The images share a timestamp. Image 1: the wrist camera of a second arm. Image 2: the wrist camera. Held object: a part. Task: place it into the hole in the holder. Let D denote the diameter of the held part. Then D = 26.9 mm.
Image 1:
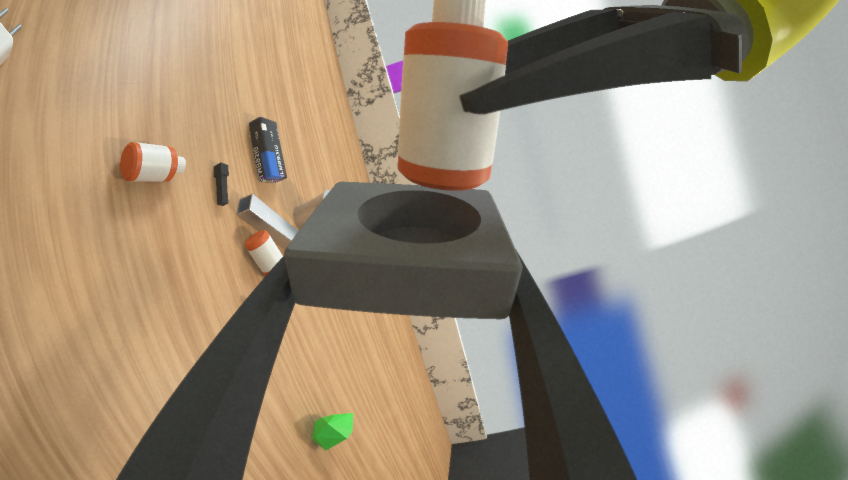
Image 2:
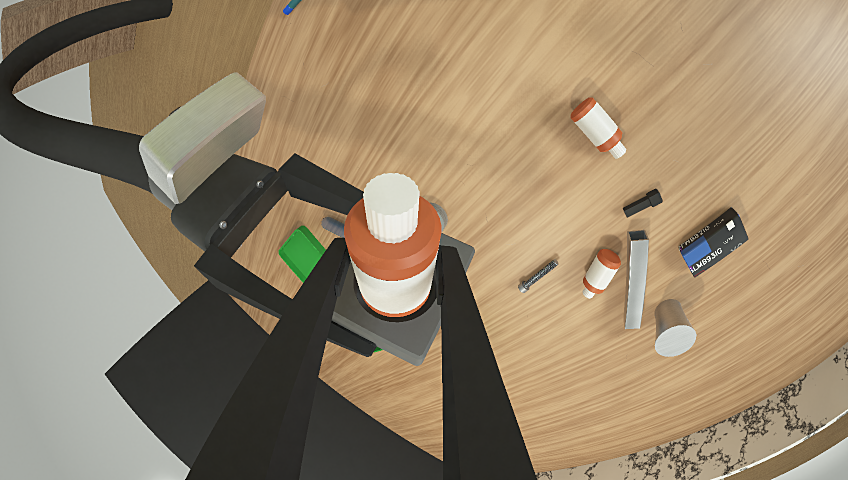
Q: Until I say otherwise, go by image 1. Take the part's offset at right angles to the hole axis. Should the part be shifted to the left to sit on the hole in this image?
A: Yes

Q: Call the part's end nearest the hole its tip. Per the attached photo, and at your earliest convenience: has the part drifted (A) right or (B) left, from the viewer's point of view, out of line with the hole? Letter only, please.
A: A

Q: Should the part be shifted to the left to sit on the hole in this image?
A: Yes

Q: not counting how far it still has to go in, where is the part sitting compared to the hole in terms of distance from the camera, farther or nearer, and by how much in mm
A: farther, 3.0 mm

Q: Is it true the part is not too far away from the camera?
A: No
